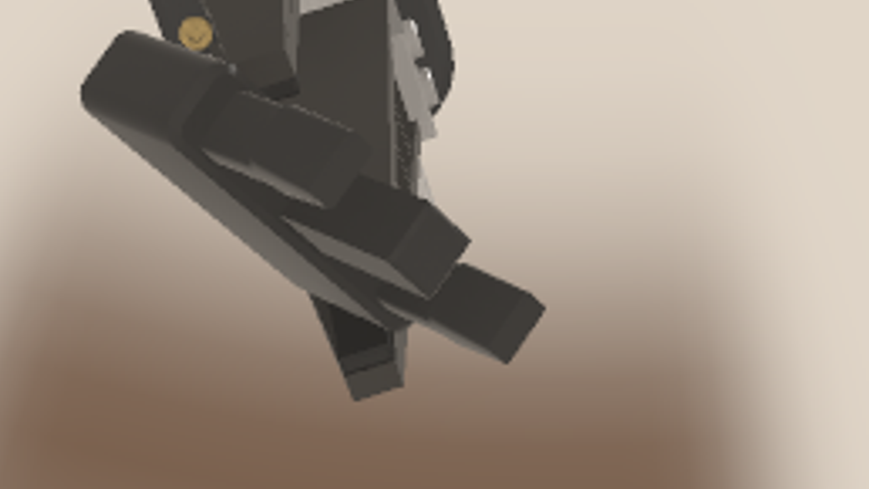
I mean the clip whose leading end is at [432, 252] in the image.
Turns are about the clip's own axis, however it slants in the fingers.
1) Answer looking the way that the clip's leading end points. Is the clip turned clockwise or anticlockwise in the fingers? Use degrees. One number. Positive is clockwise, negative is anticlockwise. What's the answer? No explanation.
27
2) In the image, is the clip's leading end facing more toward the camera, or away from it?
Toward
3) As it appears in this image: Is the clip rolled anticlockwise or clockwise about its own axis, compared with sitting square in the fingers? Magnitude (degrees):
Anticlockwise, 27°
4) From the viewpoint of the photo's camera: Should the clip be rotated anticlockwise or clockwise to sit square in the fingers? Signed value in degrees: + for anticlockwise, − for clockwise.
-27
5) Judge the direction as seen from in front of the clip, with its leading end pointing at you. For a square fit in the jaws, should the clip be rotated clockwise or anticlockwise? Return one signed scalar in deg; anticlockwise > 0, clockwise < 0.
-27
